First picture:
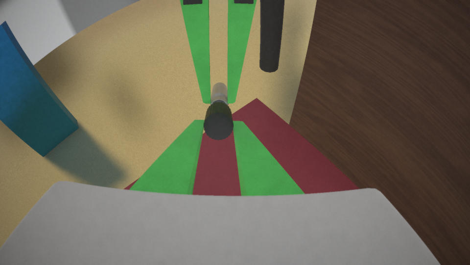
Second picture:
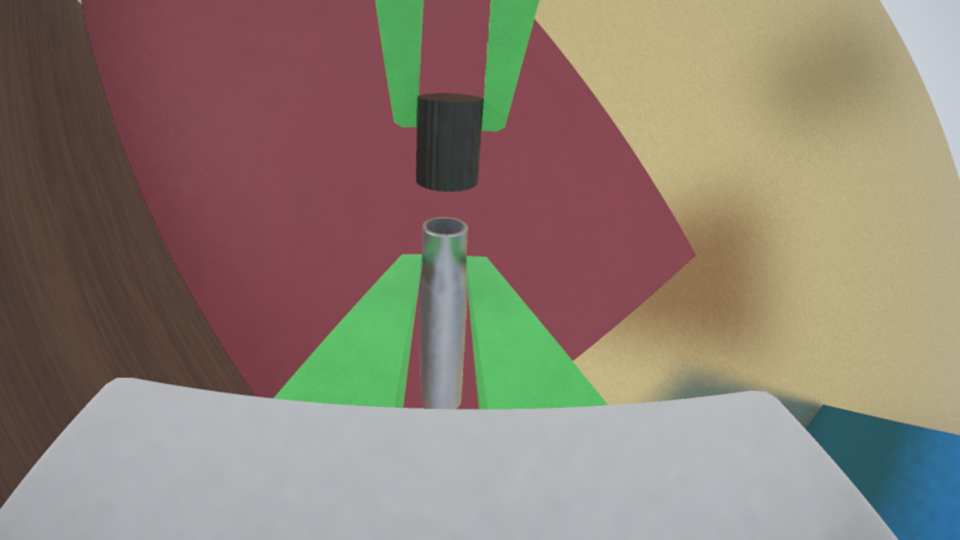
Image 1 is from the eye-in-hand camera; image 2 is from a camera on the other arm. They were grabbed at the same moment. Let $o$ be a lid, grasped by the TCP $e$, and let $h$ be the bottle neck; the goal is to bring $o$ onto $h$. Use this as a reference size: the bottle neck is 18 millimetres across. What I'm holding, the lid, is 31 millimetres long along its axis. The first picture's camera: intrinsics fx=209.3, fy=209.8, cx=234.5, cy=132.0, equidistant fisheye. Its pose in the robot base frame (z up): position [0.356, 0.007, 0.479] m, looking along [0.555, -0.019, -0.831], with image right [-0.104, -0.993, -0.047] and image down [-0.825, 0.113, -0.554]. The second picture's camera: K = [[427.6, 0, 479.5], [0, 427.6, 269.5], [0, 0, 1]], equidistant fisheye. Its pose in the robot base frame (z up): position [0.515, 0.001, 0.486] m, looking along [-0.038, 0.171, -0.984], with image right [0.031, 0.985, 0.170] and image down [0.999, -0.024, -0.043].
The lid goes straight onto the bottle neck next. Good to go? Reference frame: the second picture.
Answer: Yes. It's lined up and straight, so slide it straight on.
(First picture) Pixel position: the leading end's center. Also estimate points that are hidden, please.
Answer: (218, 114)
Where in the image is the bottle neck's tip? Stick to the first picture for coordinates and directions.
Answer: (219, 108)
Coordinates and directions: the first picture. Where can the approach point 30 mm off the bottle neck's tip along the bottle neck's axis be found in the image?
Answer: (218, 118)
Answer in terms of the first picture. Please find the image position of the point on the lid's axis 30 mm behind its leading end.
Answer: (218, 125)
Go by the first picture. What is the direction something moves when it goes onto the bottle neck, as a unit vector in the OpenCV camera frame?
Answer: [-0.06, -0.39, 0.92]
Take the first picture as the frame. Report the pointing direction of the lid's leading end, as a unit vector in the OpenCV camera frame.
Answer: [-0.06, -0.39, 0.92]
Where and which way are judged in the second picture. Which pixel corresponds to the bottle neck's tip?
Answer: (445, 225)
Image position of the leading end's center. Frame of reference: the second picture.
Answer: (446, 181)
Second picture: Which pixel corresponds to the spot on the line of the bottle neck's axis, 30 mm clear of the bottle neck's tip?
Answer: (448, 151)
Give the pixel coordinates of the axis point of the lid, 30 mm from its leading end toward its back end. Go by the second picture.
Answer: (450, 101)
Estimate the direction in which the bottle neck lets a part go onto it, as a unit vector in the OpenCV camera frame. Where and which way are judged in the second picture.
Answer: [-0.07, 0.86, 0.51]
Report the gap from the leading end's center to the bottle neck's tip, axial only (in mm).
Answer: 18.4 mm
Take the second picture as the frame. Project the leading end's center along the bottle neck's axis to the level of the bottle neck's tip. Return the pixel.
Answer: (445, 225)
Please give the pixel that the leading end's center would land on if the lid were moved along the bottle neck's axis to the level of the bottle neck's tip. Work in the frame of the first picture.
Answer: (219, 108)
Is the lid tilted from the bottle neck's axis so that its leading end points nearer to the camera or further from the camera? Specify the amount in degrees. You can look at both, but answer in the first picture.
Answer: 0.0°
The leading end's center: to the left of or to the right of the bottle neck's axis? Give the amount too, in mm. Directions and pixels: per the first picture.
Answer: 0.0 mm
